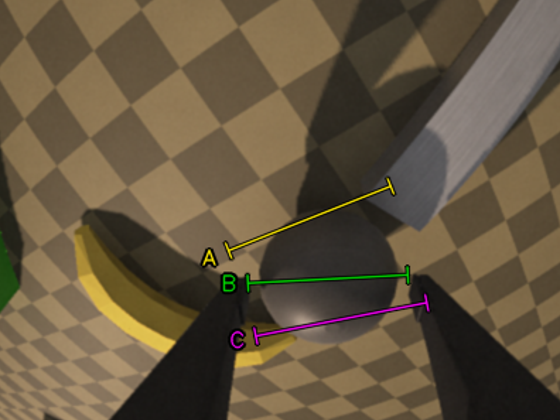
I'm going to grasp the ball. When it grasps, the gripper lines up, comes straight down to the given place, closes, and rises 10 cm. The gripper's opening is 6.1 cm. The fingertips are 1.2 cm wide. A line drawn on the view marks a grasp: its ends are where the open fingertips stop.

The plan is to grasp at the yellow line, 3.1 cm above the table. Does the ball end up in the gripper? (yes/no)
no
